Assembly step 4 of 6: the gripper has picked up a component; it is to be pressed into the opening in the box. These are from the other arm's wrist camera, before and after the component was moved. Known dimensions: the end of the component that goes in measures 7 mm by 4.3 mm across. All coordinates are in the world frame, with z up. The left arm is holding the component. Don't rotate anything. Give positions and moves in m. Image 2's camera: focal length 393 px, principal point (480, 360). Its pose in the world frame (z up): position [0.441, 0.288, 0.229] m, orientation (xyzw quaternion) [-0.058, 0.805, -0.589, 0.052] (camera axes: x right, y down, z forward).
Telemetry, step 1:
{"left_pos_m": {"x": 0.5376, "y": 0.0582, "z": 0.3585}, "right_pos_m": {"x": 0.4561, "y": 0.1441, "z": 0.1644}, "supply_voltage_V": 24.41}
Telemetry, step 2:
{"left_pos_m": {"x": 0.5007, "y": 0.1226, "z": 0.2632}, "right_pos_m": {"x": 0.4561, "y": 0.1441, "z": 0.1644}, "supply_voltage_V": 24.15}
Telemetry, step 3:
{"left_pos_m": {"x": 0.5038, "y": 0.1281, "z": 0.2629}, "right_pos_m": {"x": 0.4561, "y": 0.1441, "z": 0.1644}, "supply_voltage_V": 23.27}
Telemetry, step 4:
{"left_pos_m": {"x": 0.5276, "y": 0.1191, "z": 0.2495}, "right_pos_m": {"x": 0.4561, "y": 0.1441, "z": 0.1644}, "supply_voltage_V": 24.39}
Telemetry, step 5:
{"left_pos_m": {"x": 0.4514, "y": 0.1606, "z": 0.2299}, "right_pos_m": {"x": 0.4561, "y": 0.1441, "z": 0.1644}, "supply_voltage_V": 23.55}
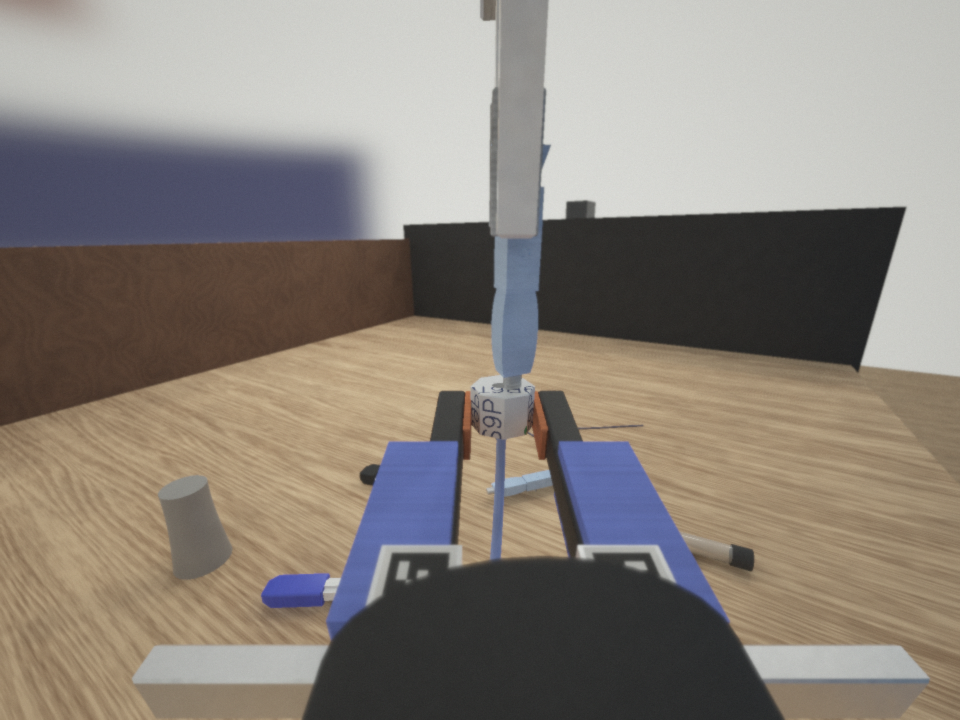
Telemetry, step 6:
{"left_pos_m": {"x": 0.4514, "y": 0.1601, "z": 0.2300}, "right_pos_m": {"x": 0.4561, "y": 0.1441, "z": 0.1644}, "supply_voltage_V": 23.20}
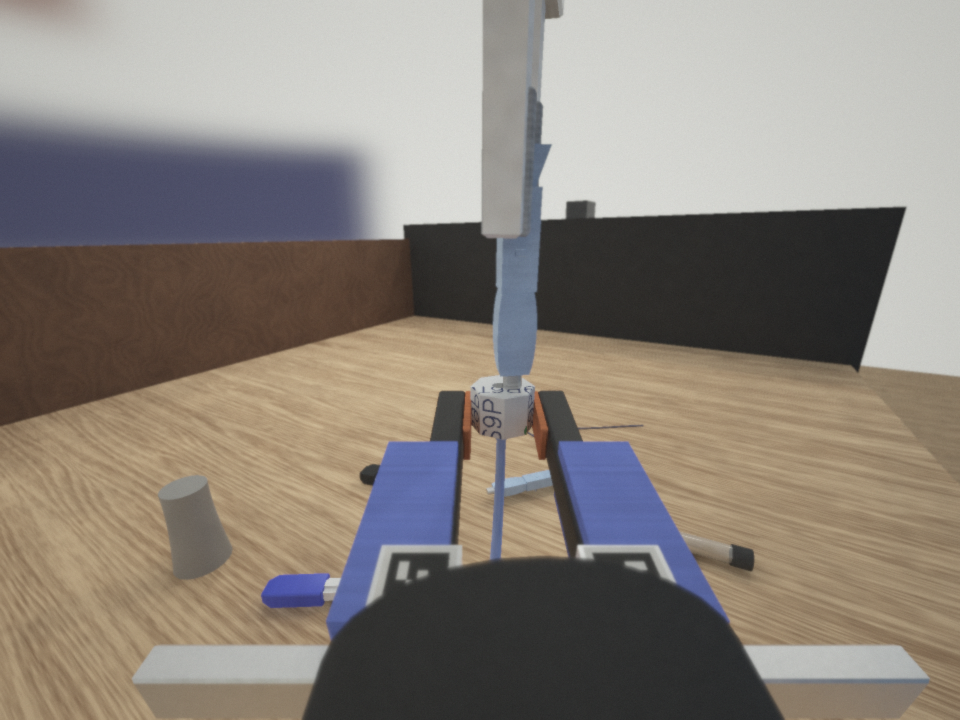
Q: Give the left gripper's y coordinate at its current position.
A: 0.1601 m
